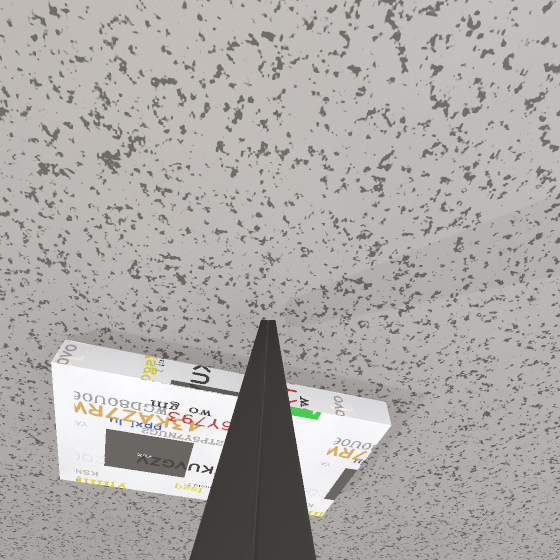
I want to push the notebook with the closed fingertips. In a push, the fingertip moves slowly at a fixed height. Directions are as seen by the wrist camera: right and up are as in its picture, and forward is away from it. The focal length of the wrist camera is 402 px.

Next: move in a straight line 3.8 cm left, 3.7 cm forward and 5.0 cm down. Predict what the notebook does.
It slides, and turns counterclockwise by about 15° (seen from above).

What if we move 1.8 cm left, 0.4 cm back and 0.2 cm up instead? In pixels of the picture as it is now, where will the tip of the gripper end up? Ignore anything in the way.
(223, 325)
